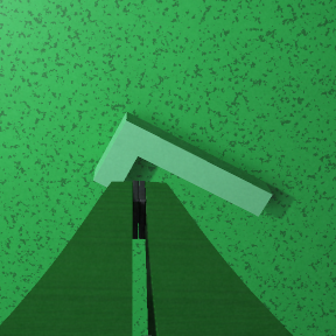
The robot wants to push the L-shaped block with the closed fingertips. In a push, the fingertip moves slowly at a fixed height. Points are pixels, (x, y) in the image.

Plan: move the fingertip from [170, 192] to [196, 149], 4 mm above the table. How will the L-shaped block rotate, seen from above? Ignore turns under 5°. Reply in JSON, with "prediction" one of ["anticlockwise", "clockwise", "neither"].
{"prediction": "anticlockwise"}
